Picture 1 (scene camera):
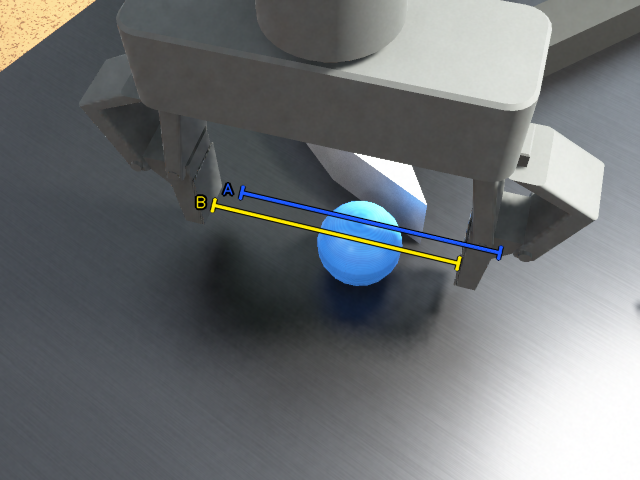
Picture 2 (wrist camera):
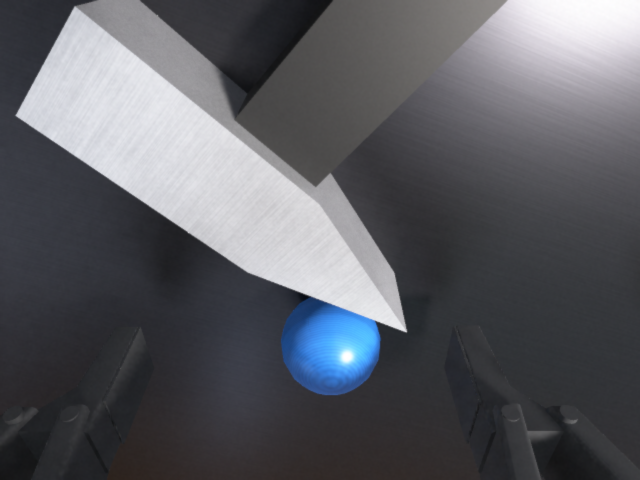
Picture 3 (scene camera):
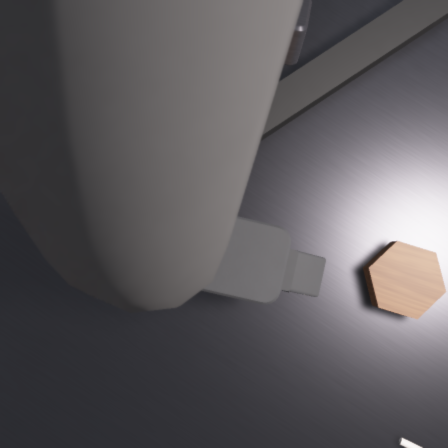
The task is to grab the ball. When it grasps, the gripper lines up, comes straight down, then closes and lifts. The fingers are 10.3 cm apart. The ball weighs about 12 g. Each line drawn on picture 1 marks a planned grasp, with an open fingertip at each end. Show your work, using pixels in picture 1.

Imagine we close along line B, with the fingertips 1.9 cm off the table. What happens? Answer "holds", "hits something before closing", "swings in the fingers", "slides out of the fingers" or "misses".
Open fingertips: (213, 205) and (458, 263)
Way in: clear.
The fingers overlap it by 1.5 cm from their tips.
Width at the pads: 3.3 cm
Once gripped, the pads press on it about 10° from head-on.
Weight: about 12 g
Center of mass: (359, 243), 0.0 cm horizontally from the middle of where it's gripped
The pads can hold that.
Answer: holds
